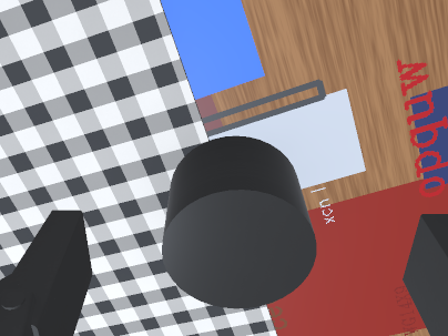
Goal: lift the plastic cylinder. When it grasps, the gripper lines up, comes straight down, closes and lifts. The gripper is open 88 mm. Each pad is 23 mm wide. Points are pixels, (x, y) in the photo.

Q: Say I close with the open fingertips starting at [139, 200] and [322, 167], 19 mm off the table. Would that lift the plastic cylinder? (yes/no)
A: yes
